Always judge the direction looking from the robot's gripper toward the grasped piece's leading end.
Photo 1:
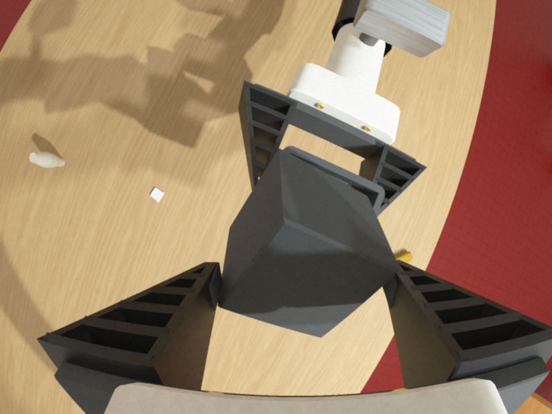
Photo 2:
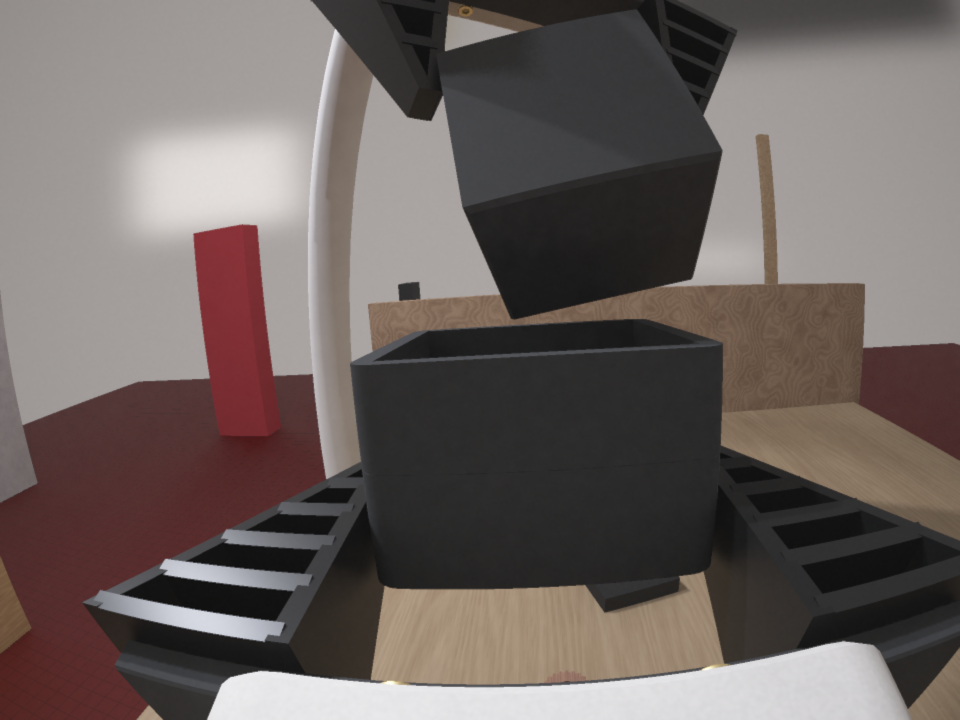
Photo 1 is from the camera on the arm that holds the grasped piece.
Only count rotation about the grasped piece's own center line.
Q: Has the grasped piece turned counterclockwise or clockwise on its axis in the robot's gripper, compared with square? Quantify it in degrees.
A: clockwise, 32.7 degrees
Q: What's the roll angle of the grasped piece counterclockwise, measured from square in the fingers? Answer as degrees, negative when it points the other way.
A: -32.7
